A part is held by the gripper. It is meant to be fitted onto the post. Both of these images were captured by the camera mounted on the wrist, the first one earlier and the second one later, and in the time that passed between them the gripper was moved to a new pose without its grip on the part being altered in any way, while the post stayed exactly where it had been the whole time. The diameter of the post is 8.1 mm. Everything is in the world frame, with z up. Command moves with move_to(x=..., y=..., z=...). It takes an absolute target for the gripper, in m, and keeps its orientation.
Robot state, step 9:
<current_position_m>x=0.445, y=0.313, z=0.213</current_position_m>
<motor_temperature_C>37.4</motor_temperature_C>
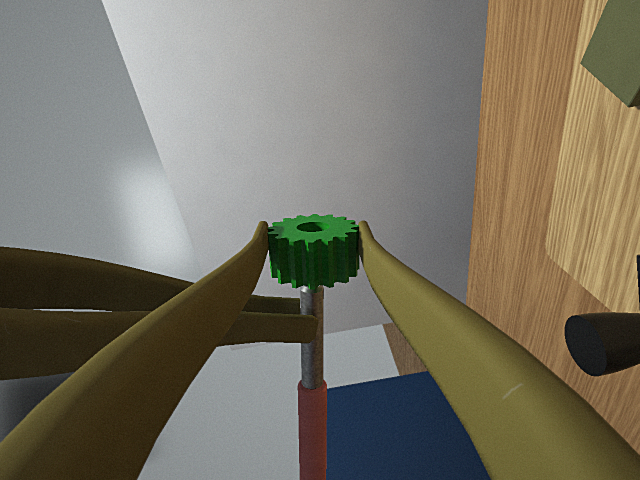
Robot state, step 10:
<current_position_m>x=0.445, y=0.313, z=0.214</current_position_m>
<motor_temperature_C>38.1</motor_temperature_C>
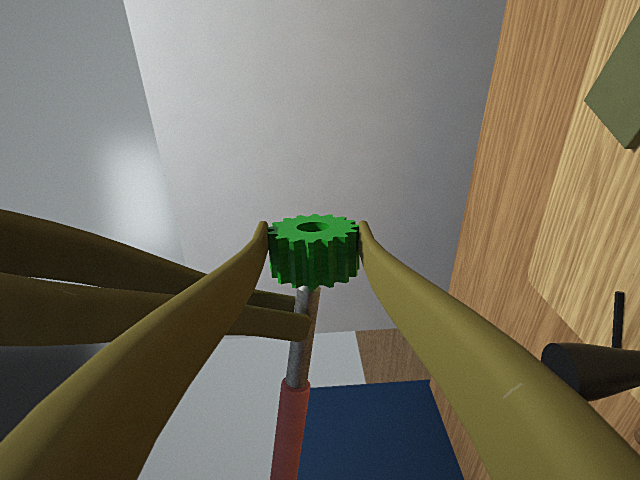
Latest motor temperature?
38.1 C
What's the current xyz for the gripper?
x=0.445, y=0.313, z=0.214
